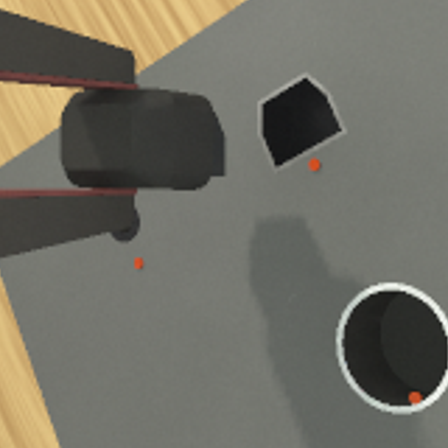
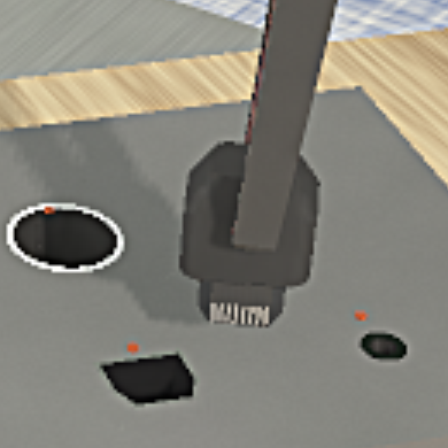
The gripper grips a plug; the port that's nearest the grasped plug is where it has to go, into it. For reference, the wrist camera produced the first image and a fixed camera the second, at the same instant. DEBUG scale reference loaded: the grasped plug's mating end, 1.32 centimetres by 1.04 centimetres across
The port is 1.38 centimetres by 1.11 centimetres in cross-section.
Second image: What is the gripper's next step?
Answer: Swing the plug's rear end 4° to the right, pivoting on its tip. Roll it 27° anticlockwise, as seen from its rear end. Move the plug 11 mm to the left and 5 mm nearer to the camera. Then guide it straight in.
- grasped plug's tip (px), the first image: [190, 144]
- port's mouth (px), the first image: [295, 120]
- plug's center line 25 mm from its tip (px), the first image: [104, 137]
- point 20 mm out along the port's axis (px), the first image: [230, 115]
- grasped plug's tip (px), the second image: [240, 305]
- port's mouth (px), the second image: [151, 379]
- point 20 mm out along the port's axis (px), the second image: [169, 280]
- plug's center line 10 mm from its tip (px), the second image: [245, 254]
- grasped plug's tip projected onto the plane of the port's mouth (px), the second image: [225, 374]
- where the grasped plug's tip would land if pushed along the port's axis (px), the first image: [237, 146]
